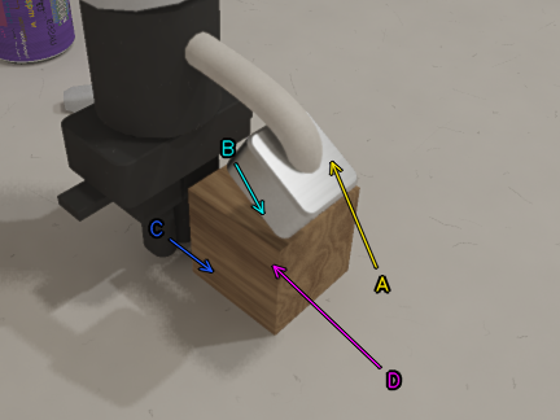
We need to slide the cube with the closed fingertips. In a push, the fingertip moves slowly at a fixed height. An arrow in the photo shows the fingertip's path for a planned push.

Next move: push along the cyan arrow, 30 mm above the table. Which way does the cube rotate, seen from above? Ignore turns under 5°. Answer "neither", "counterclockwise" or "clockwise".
neither
